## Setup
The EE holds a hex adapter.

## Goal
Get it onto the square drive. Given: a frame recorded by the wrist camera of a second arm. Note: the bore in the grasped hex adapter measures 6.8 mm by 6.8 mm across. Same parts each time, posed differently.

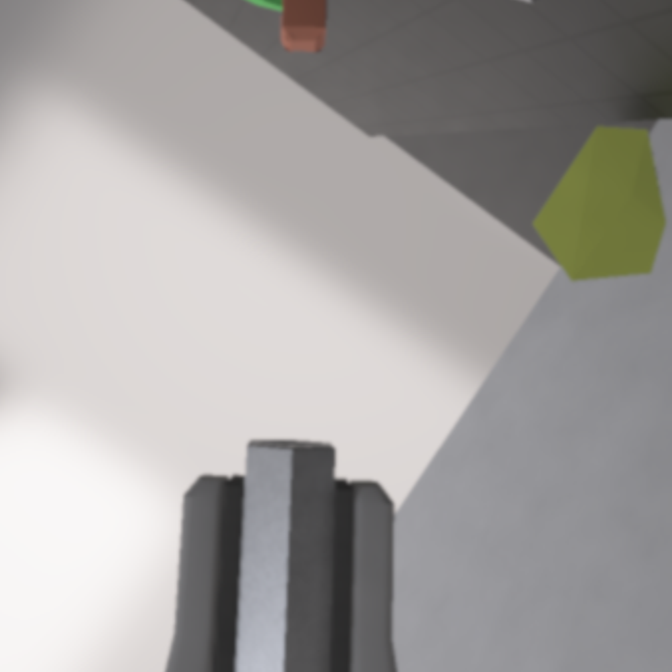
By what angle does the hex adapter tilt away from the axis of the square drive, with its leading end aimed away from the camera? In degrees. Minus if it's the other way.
0
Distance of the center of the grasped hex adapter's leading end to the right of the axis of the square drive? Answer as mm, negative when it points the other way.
0
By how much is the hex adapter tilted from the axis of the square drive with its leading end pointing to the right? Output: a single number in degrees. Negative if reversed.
0
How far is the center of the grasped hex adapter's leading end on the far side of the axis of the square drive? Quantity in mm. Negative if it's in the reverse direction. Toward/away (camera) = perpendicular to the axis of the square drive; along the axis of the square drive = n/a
2
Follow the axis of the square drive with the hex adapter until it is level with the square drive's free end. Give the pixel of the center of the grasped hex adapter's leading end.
(303, 52)

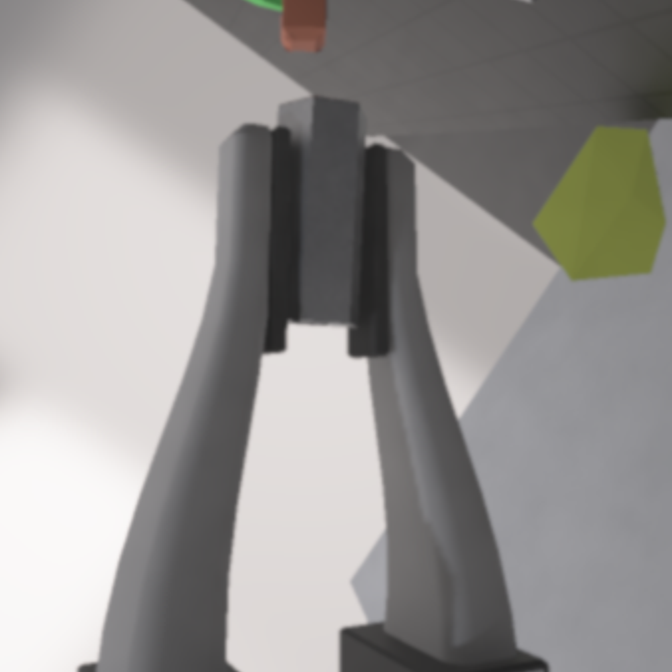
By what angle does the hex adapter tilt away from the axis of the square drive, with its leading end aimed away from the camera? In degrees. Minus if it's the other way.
-1
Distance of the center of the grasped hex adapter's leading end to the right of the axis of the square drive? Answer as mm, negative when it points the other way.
3
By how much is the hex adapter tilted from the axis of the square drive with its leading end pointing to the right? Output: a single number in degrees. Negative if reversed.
2
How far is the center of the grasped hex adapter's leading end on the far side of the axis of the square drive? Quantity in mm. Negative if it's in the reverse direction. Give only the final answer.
0
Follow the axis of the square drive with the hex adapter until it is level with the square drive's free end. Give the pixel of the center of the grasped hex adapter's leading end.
(325, 46)

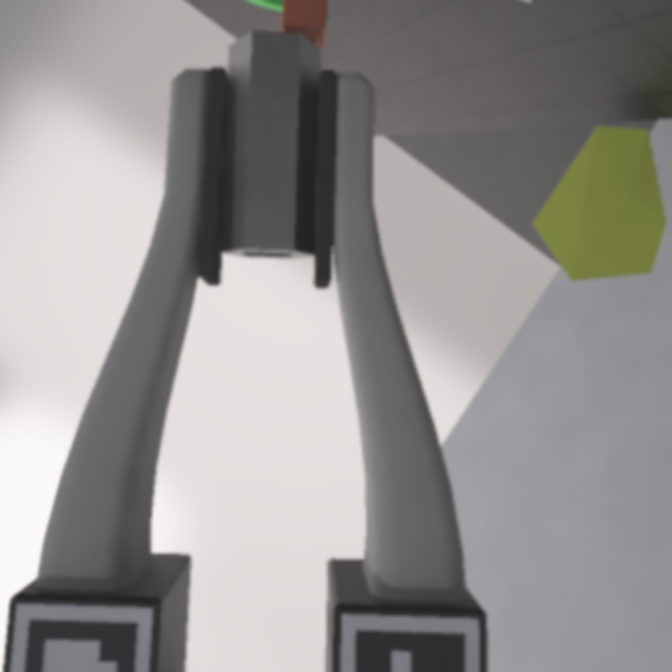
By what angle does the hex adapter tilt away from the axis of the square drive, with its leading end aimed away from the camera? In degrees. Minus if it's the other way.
-3
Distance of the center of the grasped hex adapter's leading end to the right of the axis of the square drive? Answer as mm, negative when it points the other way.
-4
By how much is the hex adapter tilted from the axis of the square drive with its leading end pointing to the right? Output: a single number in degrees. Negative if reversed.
0
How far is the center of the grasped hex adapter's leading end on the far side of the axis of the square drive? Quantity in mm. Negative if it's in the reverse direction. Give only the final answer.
-1
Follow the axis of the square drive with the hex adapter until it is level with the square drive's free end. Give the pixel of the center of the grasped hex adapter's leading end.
(275, 43)

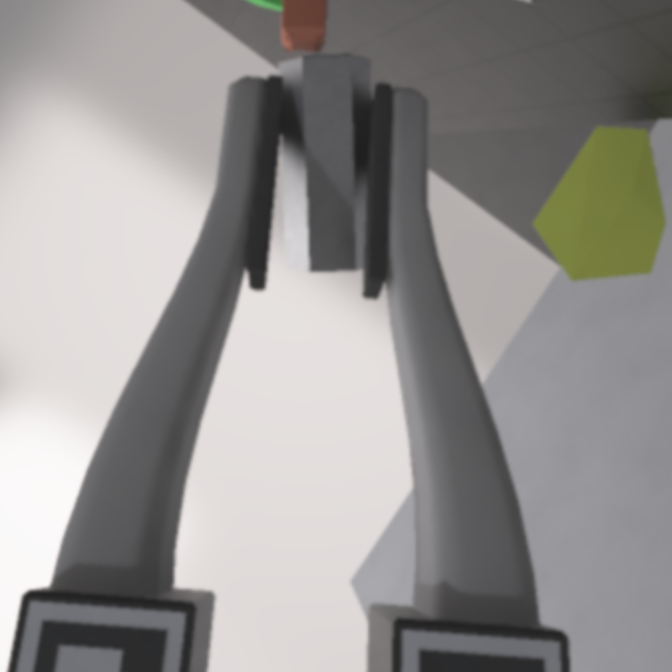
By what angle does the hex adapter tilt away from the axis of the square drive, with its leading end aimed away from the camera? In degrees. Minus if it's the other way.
-17
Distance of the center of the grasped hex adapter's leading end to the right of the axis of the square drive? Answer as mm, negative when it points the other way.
3
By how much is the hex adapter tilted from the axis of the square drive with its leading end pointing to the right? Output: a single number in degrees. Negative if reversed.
-4
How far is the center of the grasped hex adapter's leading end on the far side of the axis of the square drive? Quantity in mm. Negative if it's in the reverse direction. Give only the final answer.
0
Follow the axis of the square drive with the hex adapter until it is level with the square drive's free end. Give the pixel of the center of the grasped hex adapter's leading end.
(324, 46)

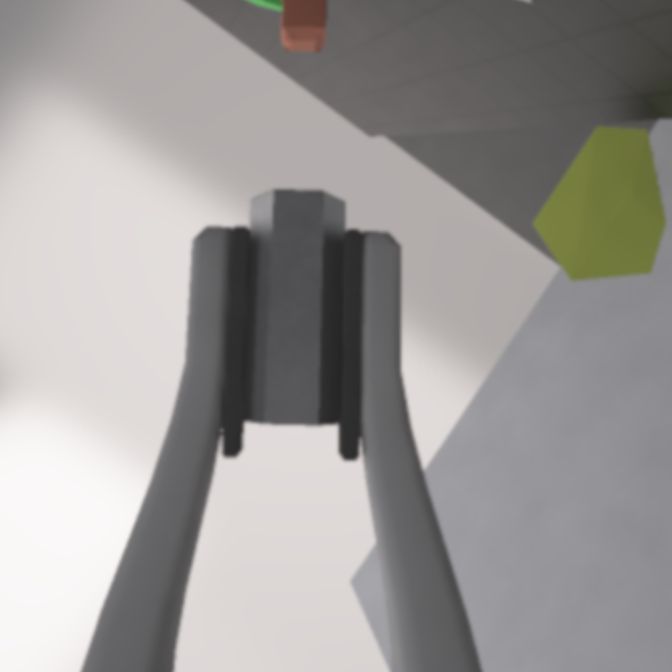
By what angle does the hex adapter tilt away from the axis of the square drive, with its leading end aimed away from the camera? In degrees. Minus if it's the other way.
0
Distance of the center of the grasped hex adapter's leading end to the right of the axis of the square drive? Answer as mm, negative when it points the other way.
0
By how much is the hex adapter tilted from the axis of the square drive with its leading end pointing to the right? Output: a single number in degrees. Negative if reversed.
0
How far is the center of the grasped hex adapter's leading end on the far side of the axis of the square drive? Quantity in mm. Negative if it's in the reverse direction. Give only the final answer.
0
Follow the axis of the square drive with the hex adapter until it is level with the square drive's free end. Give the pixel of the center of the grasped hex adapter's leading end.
(303, 46)

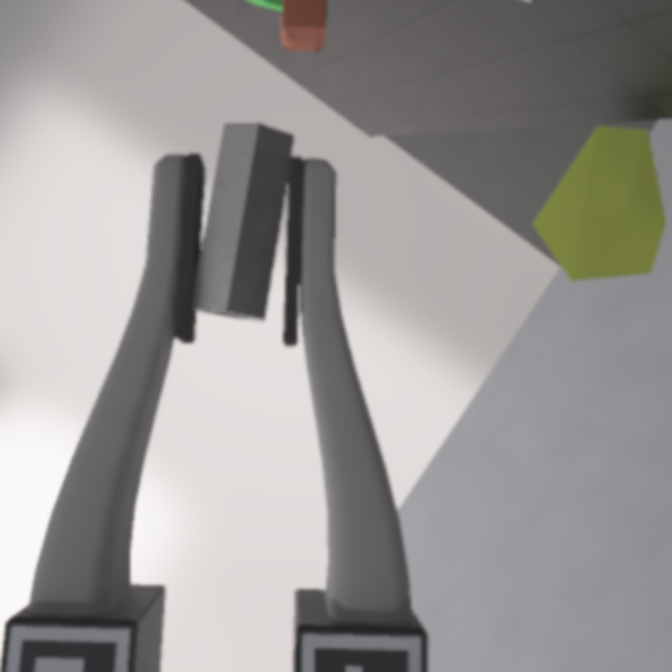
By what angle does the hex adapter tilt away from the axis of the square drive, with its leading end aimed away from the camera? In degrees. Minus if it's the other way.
-1
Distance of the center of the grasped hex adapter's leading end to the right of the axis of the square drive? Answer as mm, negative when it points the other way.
-6
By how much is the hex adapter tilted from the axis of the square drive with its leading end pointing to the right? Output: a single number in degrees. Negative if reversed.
7
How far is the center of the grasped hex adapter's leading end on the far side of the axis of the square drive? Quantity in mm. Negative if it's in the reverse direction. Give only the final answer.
18
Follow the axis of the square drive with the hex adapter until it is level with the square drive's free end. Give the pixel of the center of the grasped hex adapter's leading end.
(261, 90)

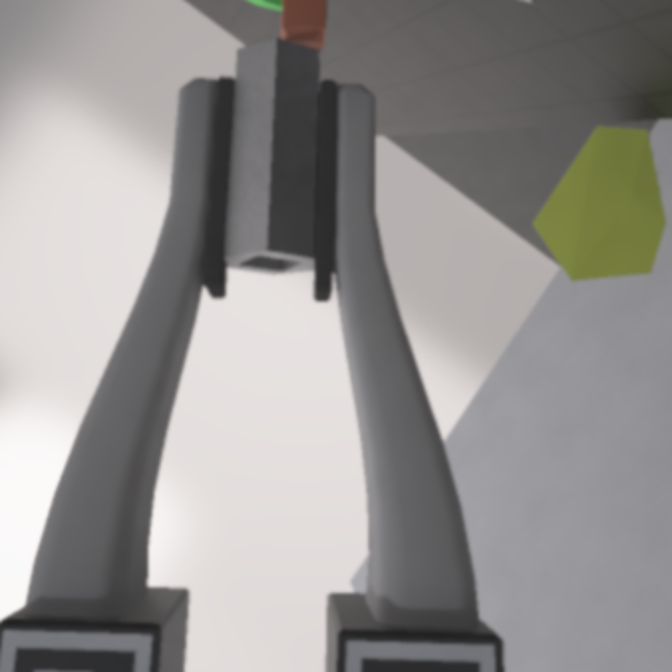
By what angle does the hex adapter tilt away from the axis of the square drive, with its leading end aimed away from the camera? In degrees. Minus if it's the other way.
5
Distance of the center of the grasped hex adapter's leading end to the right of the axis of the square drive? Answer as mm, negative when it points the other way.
-3
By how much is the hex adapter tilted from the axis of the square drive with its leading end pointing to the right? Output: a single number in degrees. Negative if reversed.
0
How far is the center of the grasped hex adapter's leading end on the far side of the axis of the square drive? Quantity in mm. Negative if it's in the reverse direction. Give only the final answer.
0
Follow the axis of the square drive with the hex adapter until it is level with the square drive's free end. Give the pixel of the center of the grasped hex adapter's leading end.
(280, 43)

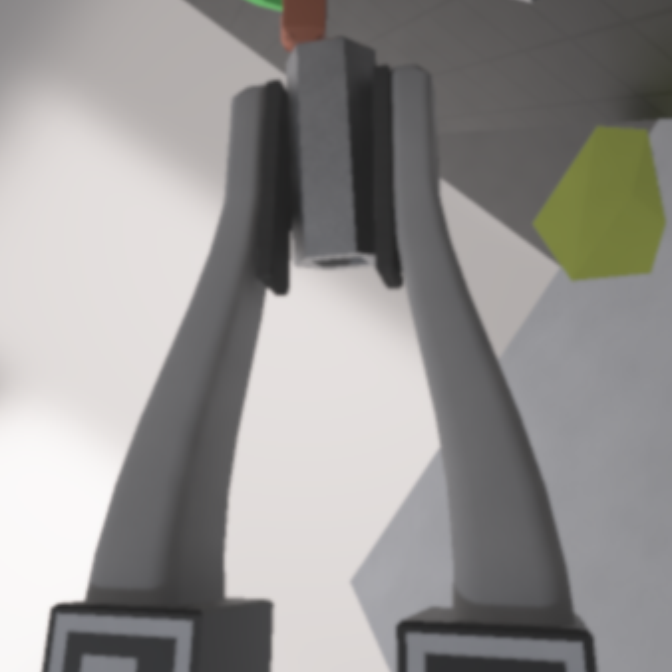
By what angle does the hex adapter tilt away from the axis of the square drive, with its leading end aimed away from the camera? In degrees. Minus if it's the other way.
1
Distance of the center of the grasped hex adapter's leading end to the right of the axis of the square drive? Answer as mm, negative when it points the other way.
4
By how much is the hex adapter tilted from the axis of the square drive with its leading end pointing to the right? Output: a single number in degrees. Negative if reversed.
-4
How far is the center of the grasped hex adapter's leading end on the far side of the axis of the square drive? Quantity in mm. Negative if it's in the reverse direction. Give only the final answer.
-1
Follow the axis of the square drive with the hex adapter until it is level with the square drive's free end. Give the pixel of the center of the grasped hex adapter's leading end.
(330, 45)
